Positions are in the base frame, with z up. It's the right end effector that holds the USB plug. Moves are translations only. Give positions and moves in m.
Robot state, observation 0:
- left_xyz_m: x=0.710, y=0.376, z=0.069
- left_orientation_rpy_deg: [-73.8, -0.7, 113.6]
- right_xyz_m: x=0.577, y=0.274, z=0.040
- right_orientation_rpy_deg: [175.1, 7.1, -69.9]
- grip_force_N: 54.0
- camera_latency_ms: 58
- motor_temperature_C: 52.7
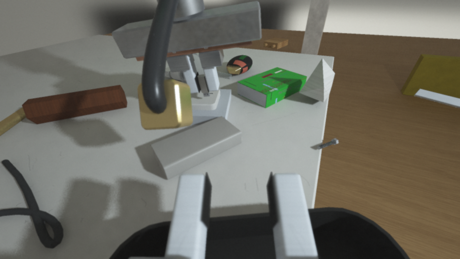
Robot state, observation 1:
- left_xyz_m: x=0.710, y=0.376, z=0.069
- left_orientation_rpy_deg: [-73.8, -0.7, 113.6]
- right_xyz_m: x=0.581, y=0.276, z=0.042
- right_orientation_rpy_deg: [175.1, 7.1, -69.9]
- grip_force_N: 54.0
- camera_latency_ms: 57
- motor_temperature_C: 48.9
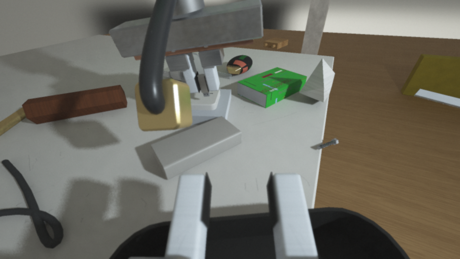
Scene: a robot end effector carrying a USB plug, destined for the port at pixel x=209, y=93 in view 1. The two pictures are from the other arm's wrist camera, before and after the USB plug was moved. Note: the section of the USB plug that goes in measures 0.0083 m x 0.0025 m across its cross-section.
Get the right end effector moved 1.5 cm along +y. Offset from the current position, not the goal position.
x=0.000, y=0.015, z=0.000
